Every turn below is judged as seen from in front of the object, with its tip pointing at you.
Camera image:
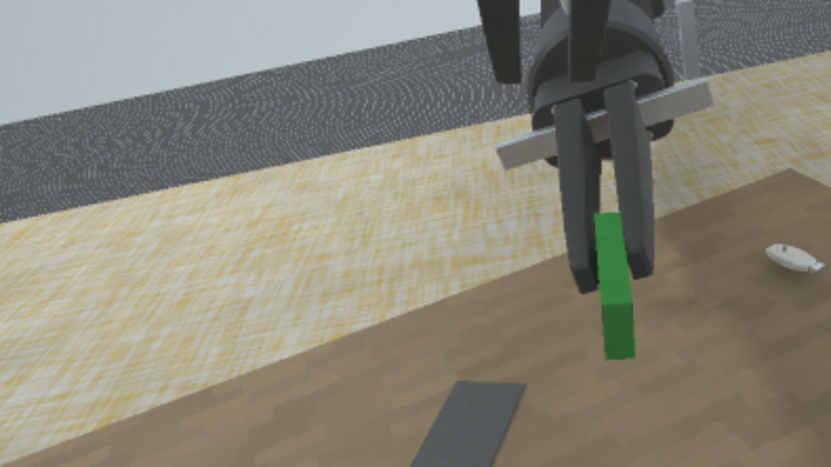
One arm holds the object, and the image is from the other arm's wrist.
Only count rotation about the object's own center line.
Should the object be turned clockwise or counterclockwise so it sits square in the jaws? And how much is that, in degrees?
14° counterclockwise
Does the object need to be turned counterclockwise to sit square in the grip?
yes
